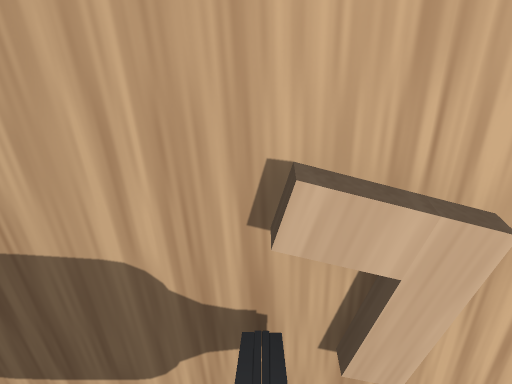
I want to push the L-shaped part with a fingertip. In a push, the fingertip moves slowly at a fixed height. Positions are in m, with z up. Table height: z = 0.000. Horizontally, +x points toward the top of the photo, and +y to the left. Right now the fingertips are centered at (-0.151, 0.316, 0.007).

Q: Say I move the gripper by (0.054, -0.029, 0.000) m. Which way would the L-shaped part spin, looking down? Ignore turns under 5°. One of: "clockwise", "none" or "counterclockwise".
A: clockwise

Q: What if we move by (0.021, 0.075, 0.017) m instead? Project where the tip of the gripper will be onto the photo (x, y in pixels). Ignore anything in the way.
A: (4, 342)
